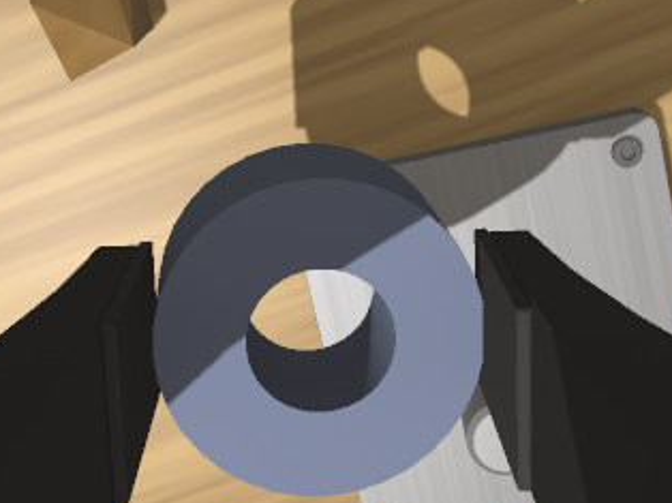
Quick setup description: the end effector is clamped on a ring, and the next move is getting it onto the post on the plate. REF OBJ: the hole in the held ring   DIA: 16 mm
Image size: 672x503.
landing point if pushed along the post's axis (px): (310, 261)
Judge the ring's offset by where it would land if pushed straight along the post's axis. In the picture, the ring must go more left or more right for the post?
More right
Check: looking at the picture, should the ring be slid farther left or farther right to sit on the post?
Farther right
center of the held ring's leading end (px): (307, 287)
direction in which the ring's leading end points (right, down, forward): [-0.11, -0.20, 0.97]
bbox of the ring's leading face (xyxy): [160, 143, 452, 424]
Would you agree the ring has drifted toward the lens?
Yes
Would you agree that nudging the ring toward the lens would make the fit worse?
Yes
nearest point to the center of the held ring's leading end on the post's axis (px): (516, 477)
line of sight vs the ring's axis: 18 degrees
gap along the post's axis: 11 mm
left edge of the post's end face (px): (473, 444)
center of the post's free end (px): (506, 440)
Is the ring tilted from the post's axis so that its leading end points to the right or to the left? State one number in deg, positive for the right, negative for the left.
-6
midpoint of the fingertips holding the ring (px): (316, 309)
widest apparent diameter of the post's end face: 67 px
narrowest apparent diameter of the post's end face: 62 px
